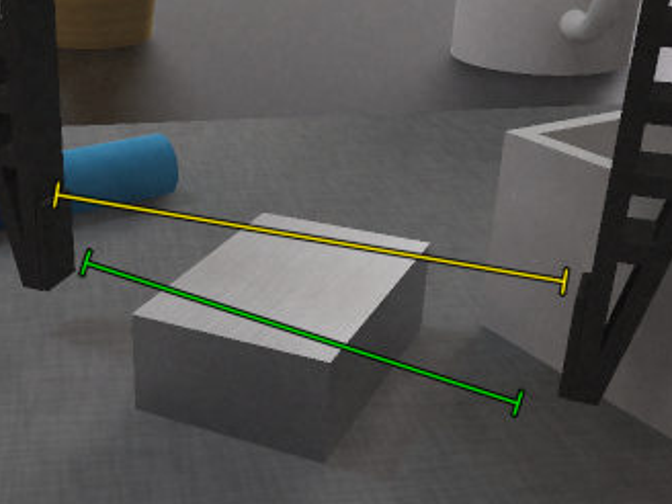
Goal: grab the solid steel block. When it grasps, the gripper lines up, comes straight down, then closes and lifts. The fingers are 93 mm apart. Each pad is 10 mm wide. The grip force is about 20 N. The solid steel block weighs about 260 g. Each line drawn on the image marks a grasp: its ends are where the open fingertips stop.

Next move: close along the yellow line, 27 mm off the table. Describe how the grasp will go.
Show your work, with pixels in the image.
Open fingertips: (56, 194) and (564, 281)
Way in: clear.
Between the pads: nothing. They close 8 mm short of it.
Answer: The fingers miss it, and close on air.
